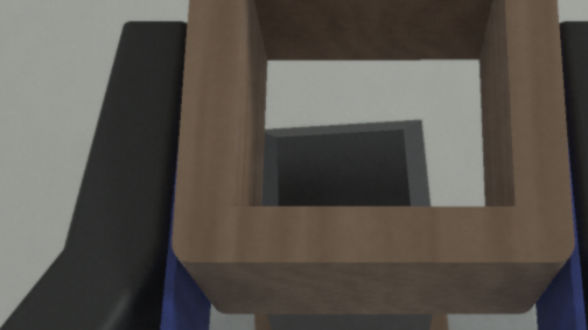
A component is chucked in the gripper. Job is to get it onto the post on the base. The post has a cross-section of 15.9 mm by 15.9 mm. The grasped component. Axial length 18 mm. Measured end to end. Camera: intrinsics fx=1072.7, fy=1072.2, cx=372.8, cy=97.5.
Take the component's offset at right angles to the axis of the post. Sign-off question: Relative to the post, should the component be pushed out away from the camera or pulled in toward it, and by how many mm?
Out away from the camera, 2.1 mm
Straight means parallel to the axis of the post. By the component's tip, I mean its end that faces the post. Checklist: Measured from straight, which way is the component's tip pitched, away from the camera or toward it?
The tip is pitched 8° away from the camera.
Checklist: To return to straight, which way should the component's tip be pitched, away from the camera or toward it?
The tip should be pitched 8° toward the camera.
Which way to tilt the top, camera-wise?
Away from the camera.
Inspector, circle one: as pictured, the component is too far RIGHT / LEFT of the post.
Right
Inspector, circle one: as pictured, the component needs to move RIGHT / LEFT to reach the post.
Left
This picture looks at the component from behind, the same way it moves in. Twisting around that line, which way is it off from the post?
Clockwise.
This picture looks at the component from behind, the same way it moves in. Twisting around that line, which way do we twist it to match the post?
Counterclockwise.
